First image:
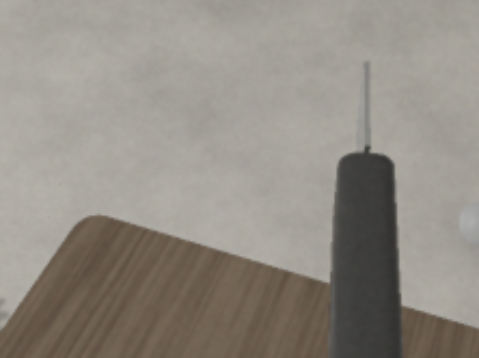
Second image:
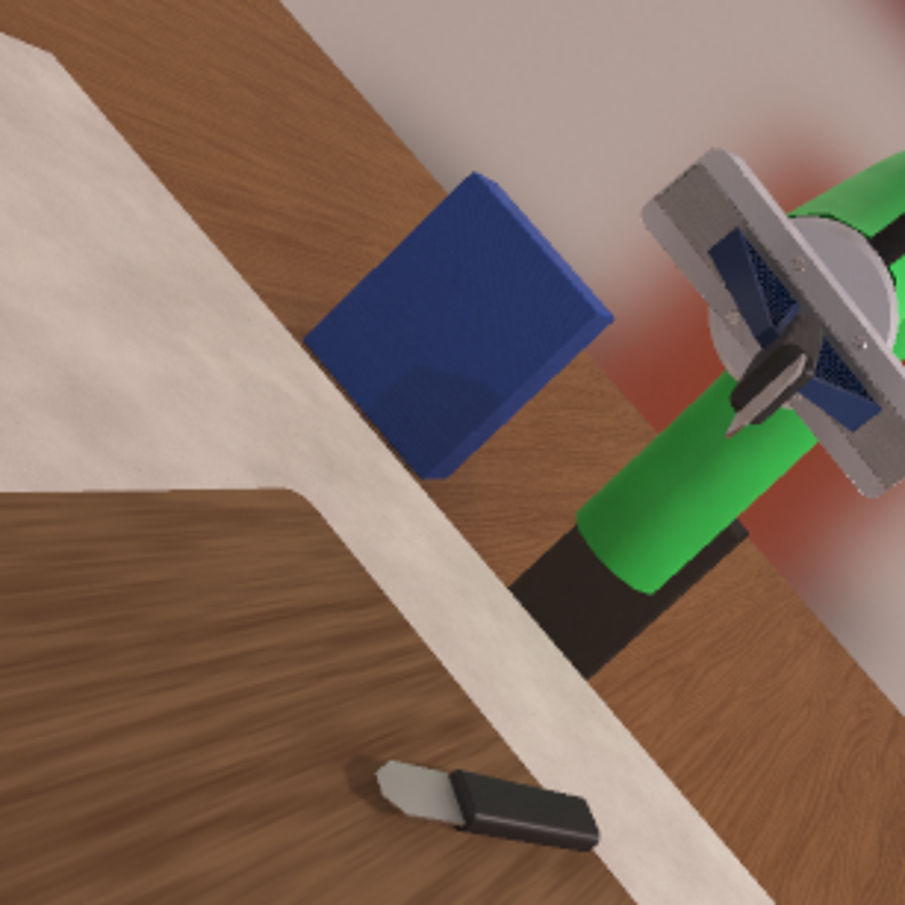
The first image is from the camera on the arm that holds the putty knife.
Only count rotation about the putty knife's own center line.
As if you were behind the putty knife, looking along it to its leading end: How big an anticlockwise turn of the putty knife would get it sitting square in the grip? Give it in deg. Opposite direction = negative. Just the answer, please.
4

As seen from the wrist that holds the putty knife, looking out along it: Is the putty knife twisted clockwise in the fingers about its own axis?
Yes
